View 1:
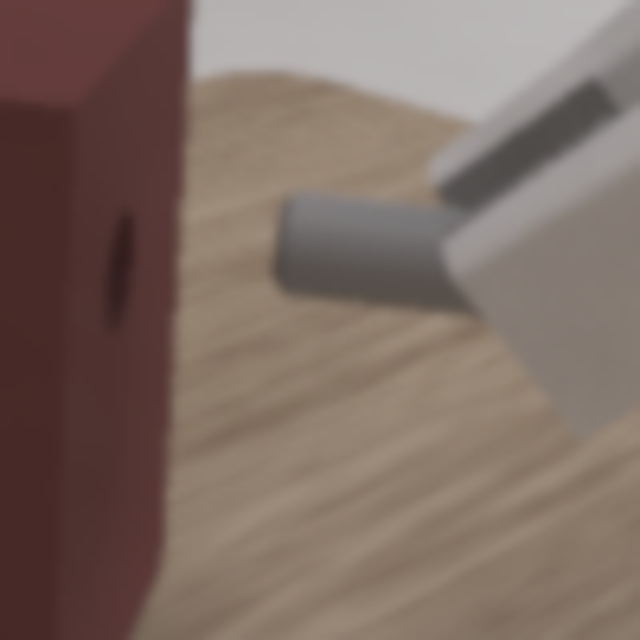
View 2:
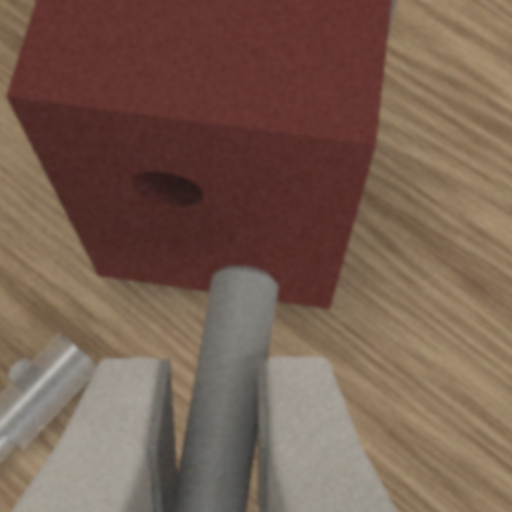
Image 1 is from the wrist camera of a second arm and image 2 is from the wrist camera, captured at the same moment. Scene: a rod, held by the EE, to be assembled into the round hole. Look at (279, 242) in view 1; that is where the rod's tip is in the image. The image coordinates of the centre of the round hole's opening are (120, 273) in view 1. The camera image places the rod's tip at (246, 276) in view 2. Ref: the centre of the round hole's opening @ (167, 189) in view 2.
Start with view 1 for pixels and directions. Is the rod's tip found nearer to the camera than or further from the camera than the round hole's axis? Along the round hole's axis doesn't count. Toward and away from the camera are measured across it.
further
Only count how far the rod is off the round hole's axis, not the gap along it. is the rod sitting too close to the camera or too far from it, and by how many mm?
too far from the camera, 12.8 mm
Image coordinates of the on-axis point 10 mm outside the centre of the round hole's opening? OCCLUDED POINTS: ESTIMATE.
(236, 287)
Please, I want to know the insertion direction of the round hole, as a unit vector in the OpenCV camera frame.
[-0.99, -0.12, 0.12]
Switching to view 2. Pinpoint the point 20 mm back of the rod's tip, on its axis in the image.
(224, 415)
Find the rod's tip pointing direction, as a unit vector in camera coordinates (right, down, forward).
[0.14, -0.92, 0.36]
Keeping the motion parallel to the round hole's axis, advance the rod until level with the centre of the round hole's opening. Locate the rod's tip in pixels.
(258, 203)
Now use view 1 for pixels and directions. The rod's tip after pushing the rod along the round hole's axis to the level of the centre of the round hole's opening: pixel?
(153, 226)
